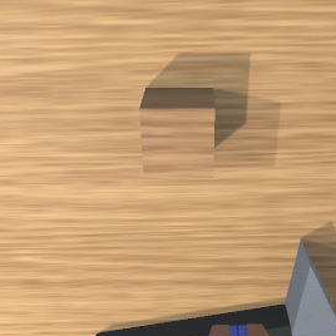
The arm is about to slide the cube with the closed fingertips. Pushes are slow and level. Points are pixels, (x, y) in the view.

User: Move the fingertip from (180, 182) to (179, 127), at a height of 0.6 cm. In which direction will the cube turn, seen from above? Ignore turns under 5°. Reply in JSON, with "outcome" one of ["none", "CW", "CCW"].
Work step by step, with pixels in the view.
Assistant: In the view, it goes mostly up.
The center of mass is at (178, 131). Projected to the push's height, it's at (179, 124).
The push's line passes through the center of mass.
Pushing up, through the center of mass, slides it with almost no turn.
Answer: {"outcome": "none"}
